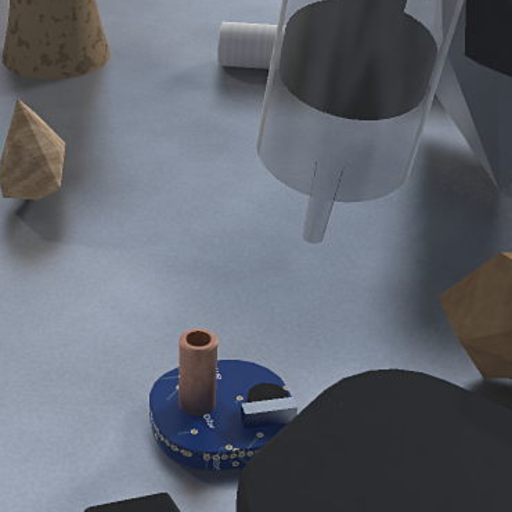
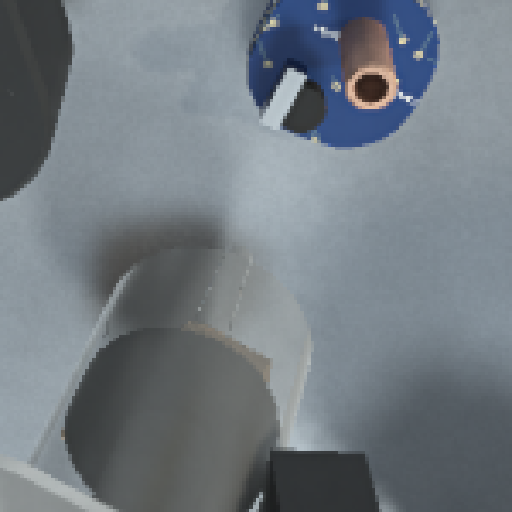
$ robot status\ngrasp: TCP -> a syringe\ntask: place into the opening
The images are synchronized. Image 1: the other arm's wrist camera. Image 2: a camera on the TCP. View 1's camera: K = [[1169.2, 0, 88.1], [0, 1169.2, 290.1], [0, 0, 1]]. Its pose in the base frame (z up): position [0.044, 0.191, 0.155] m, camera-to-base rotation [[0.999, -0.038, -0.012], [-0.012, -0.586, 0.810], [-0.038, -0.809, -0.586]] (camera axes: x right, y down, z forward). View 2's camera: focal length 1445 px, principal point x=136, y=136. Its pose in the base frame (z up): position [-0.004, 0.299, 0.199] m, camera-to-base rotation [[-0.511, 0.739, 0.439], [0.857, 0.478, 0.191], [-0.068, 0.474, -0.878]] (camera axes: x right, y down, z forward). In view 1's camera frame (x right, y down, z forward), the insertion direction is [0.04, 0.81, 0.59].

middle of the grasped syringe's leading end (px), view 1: x=312, y=236
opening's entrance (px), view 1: x=198, y=338
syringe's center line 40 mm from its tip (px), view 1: x=364, y=26
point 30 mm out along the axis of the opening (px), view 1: x=201, y=200
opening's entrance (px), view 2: x=371, y=88
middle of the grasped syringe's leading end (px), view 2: x=238, y=256
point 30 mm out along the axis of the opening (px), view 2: x=390, y=200
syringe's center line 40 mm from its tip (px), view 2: x=159, y=462
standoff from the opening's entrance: 28.6 mm
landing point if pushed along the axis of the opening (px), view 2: x=239, y=145
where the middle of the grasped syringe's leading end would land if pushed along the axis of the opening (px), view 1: x=300, y=370
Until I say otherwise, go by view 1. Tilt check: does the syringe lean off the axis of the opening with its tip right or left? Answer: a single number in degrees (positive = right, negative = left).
-6
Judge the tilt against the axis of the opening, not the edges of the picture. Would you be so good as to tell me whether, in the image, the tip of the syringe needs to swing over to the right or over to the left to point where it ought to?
It needs to swing 6° over to the right.
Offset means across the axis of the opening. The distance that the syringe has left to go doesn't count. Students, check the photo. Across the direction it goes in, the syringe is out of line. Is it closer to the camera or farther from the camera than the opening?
Closer
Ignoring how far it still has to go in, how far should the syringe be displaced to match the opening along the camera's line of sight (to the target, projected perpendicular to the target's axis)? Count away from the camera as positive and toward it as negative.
+7.4 mm
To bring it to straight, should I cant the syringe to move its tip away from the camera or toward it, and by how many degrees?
Tip toward the camera, 9°
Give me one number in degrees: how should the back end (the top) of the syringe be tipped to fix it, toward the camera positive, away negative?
-9°
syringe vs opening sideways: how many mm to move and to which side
18.6 mm, left
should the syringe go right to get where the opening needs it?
no
